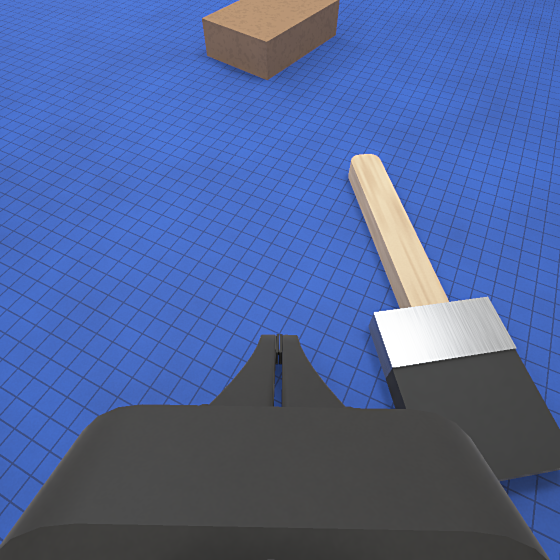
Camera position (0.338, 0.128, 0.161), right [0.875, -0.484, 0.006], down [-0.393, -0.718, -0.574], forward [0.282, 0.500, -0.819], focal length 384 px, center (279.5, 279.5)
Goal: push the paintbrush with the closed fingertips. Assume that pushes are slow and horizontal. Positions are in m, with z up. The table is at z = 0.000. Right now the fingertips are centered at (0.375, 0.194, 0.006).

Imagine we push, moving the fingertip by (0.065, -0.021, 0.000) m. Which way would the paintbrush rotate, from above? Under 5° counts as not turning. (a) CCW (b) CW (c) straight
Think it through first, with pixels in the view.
The push goes from (279, 339) to (424, 315).
In the view, it goes mostly right.
The center of mass is at (428, 315).
The push's line passes through the center of mass.
Pushing right, through the center of mass, slides it with almost no turn.
Answer: c

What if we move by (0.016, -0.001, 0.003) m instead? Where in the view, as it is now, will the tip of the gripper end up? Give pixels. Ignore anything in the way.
(311, 323)

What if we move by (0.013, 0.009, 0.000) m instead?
(294, 311)

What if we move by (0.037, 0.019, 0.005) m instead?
(326, 270)
